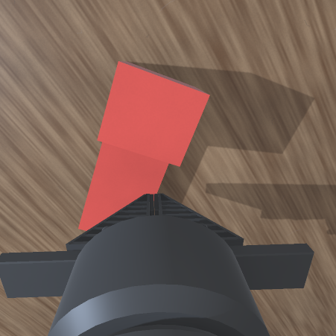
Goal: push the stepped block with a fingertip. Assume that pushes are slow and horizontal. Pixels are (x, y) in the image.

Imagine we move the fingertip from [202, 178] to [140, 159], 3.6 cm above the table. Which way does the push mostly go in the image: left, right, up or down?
left

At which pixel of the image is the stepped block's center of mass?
[139, 145]

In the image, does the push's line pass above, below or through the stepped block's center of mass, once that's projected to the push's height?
Through it

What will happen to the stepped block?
It slides along with almost no turn.
